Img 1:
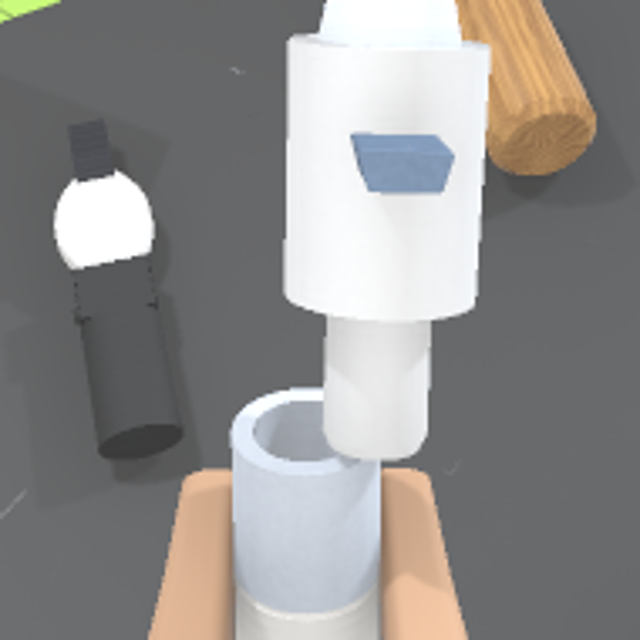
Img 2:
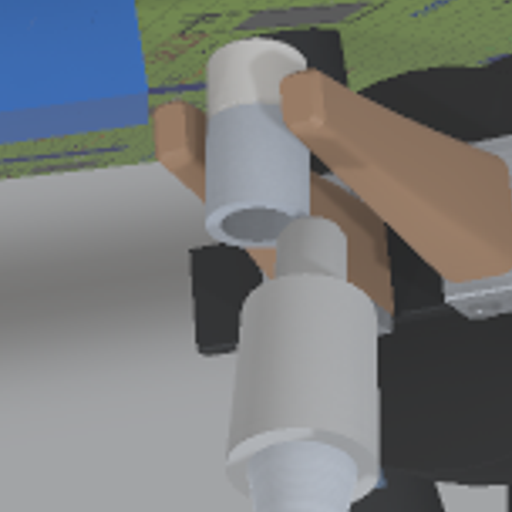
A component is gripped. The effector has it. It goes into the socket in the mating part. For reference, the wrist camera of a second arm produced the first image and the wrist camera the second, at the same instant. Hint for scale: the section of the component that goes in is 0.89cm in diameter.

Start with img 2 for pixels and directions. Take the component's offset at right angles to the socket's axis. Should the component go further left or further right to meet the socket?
left

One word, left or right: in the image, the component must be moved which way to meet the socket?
left

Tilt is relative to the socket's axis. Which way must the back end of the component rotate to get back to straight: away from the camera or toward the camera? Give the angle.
Away from the camera, 14°

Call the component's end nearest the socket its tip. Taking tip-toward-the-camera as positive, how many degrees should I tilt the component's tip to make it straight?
14 degrees

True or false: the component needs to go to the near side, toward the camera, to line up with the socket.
True

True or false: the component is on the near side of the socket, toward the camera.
False
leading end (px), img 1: (374, 444)
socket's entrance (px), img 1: (306, 430)
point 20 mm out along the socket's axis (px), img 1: (304, 221)
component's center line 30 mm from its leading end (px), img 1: (387, 91)
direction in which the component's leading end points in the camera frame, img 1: [-0.04, 1.00, 0.02]
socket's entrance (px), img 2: (258, 225)
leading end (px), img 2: (312, 236)
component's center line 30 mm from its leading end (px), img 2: (303, 438)
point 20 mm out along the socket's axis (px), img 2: (259, 375)
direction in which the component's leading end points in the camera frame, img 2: [0.01, -0.76, 0.65]
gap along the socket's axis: 1 mm
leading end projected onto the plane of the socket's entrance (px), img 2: (312, 229)
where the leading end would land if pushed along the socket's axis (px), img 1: (373, 455)
